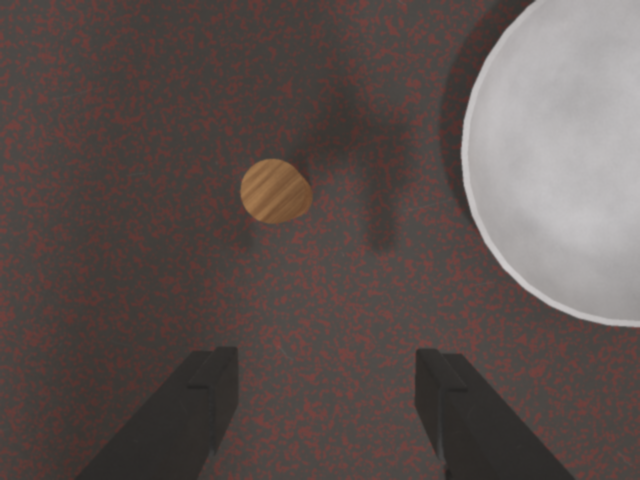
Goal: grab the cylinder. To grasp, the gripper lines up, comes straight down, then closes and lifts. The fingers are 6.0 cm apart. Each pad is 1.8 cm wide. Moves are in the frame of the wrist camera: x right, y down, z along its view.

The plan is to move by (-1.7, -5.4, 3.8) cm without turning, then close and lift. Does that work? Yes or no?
Yes

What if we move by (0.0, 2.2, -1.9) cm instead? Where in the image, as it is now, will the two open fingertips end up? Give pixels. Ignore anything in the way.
(225, 469) and (428, 473)

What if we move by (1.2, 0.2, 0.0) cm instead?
(272, 380) and (449, 382)

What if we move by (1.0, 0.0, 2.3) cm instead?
(275, 357) and (427, 359)

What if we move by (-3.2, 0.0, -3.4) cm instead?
(91, 416) and (319, 419)
